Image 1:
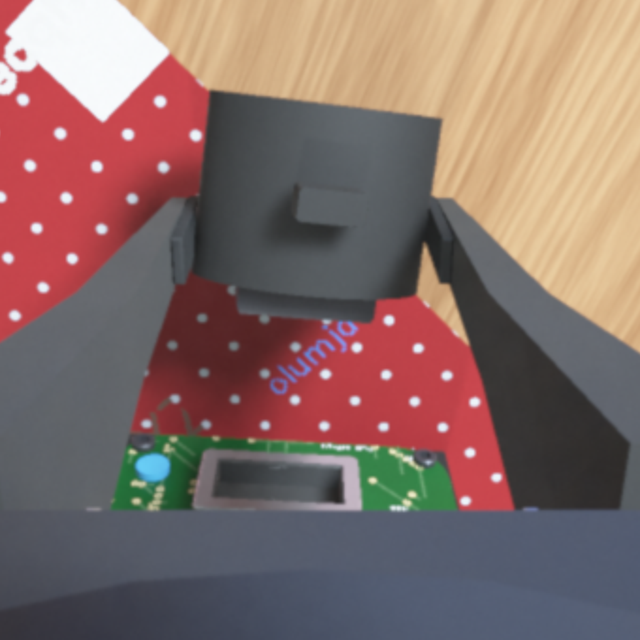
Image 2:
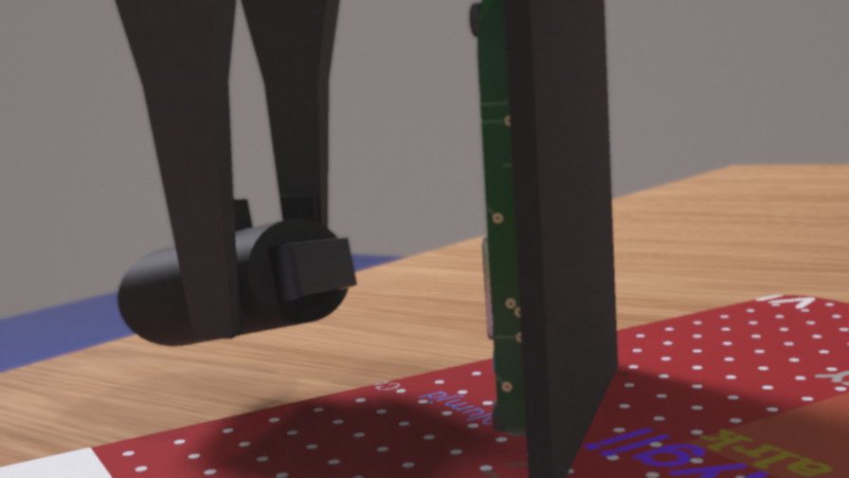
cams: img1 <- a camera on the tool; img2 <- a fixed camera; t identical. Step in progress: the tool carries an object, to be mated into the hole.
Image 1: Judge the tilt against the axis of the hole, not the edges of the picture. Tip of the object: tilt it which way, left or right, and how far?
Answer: 3° to the right
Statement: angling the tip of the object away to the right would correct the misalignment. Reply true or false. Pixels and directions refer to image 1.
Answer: true
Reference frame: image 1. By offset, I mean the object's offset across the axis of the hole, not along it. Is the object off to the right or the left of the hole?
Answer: It's off to the right.
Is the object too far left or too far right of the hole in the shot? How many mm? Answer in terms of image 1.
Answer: Right, 2.5 mm
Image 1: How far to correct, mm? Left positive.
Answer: 2.5 mm
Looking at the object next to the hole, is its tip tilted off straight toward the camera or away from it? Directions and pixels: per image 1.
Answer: Its tip is tilted off toward the camera.
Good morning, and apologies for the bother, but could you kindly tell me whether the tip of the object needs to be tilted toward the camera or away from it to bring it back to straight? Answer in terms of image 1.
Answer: Away
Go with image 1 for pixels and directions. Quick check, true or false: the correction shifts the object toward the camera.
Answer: False
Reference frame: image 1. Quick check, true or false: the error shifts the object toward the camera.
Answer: True
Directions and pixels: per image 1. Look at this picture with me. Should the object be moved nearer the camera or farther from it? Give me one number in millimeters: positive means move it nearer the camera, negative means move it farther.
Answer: -1.5 mm
